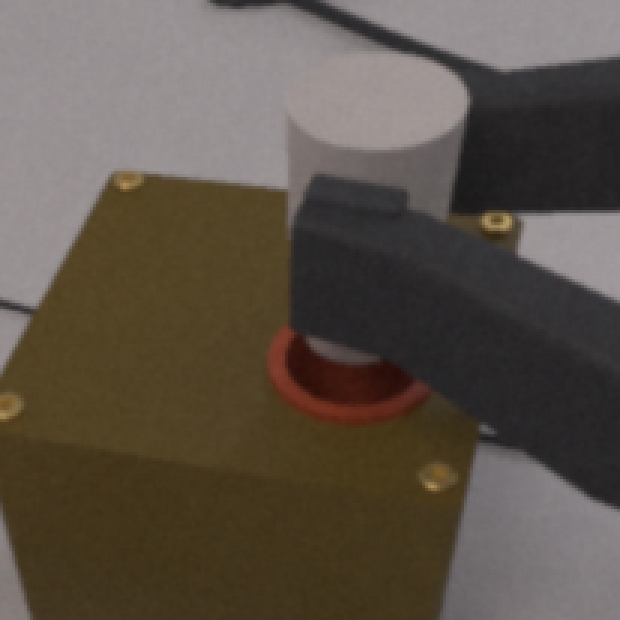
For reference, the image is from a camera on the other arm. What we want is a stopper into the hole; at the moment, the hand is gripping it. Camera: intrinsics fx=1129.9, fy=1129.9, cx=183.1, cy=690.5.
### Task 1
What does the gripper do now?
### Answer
It's lined up and straight, so slide it straight in.

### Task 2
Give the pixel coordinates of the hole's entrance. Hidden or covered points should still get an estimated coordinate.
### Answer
[354, 358]

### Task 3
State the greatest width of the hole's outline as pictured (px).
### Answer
141 px

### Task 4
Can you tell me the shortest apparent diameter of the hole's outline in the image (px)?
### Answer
93 px

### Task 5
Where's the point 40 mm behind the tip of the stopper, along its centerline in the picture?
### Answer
[374, 116]

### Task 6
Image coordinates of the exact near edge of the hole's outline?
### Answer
[350, 406]

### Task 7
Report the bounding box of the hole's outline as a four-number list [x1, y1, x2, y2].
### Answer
[284, 313, 425, 406]

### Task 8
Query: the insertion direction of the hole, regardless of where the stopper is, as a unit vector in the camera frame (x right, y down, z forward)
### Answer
[0.06, 0.56, 0.83]

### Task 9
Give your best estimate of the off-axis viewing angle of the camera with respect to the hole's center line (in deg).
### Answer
50°

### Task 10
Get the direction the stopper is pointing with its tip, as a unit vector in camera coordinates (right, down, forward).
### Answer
[0.06, 0.56, 0.83]

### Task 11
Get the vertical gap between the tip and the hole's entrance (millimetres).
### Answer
7 mm

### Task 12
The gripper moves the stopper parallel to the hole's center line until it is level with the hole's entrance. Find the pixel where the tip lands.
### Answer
[354, 358]

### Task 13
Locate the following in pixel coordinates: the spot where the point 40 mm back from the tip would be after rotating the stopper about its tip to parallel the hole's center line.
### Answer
[374, 116]
